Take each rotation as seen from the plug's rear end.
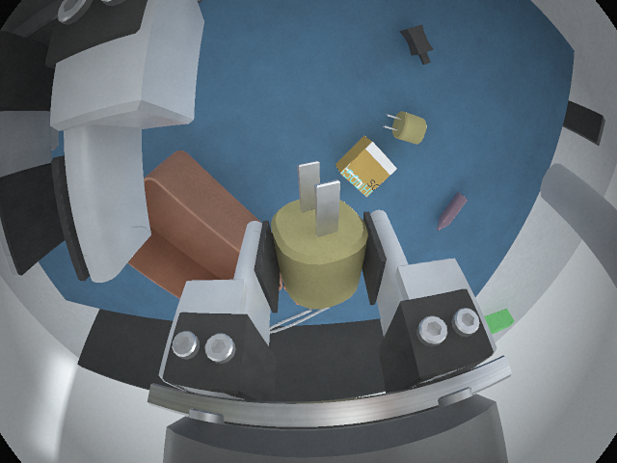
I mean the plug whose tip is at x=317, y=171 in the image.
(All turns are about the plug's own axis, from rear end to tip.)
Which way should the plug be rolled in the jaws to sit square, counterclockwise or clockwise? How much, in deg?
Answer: 20° counterclockwise
